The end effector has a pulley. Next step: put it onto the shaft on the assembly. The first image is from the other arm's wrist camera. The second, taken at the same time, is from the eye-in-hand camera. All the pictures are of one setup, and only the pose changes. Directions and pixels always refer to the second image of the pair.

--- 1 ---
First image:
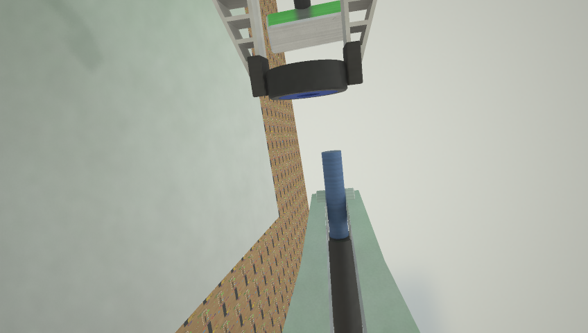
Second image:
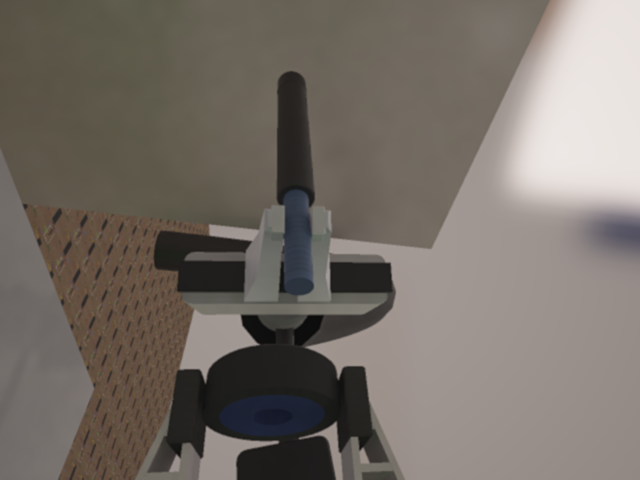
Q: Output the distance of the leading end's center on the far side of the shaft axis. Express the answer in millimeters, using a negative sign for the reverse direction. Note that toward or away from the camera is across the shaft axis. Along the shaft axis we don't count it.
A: 4.5
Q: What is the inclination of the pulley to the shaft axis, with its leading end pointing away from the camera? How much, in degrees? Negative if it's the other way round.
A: 0
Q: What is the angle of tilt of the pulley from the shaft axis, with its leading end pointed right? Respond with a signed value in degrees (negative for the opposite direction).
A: 0
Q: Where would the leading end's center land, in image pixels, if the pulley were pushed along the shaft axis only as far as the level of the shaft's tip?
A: (274, 295)

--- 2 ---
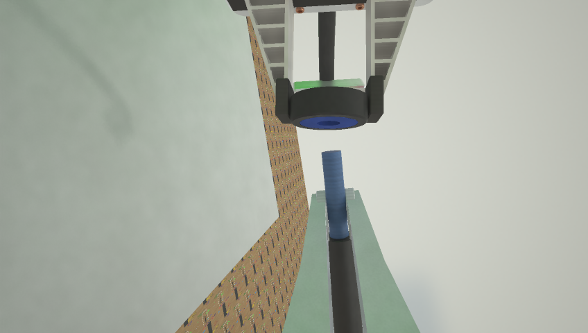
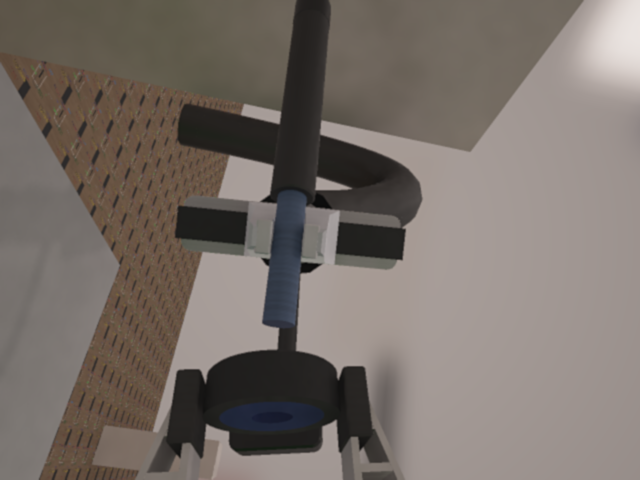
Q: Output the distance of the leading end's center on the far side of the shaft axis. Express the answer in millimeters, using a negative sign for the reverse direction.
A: 2.5
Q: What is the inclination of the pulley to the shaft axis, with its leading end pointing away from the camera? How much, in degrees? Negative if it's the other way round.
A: 13
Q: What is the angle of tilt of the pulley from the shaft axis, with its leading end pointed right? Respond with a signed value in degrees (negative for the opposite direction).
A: -5
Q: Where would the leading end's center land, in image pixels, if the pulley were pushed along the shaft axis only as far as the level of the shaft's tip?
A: (278, 326)

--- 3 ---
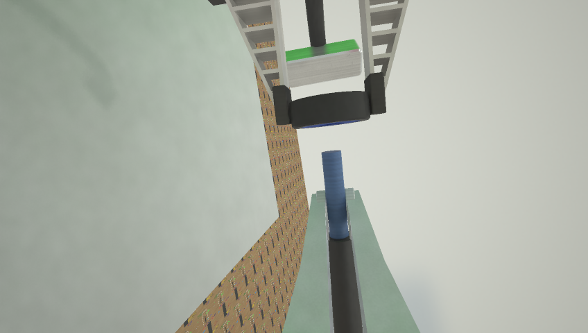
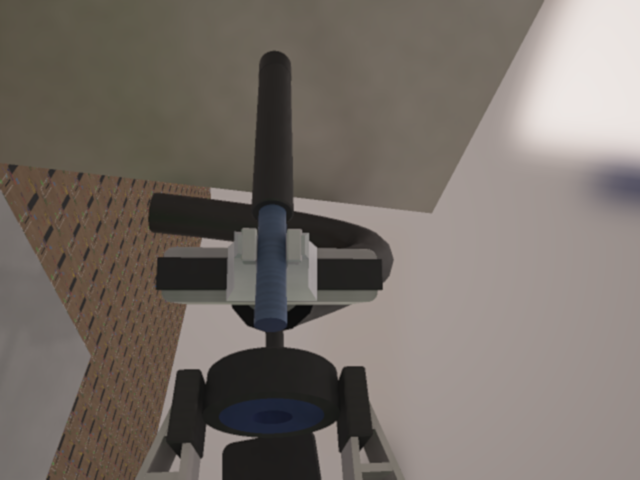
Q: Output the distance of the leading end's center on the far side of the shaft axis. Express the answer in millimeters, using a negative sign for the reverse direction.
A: 4.4
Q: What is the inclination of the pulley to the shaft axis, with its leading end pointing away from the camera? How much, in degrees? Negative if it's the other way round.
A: 4
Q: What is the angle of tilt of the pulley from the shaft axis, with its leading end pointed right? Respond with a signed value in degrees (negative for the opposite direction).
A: 1
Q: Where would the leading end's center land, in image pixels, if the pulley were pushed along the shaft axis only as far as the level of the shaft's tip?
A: (273, 331)
